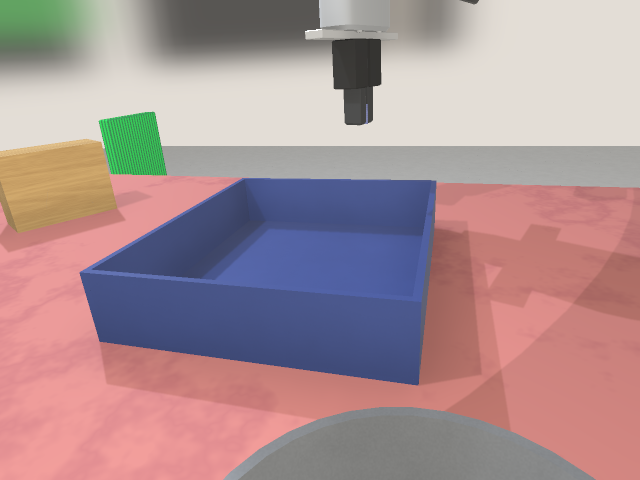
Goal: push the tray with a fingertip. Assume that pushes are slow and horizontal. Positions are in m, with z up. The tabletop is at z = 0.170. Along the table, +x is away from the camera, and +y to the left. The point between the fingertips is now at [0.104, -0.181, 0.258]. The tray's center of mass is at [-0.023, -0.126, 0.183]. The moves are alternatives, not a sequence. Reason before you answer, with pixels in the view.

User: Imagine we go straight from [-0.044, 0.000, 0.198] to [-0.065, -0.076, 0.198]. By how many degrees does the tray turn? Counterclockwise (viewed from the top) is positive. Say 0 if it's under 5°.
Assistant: Center of mass: [301, 257]
Path: [110, 259] to [215, 267]
Looking along the push, its line passes 0.054 m right of the center of mass.
Pushing on the right turns it counterclockwise.
Answer: 15

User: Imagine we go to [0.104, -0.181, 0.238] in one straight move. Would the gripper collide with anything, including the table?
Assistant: Path of the gripper's tip: [359, 123] to [359, 145]
Height above the table: 0.088 m to 0.068 m
Nothing is in the way.
Answer: No
